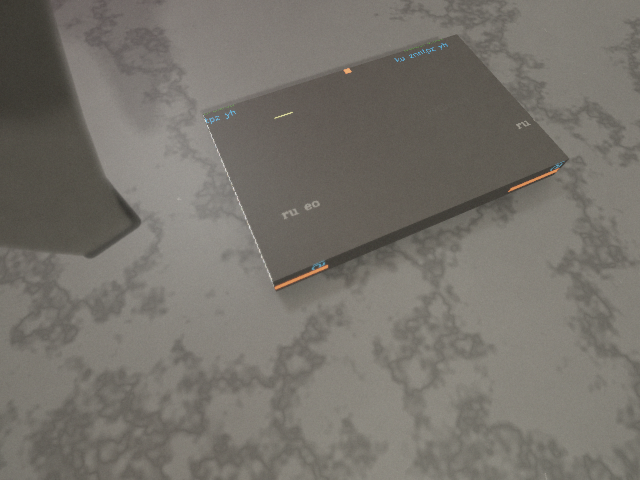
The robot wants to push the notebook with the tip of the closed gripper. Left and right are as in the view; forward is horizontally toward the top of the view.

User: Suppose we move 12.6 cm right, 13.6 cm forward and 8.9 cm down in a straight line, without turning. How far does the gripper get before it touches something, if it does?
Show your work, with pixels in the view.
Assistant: Path of the gripper's tip: [91, 208] to [470, 77]
Height above the table: 8.9 cm to 0.0 cm
After 17.9 cm, a finger hits the notebook at [434, 80].
Answer: About 17.9 cm
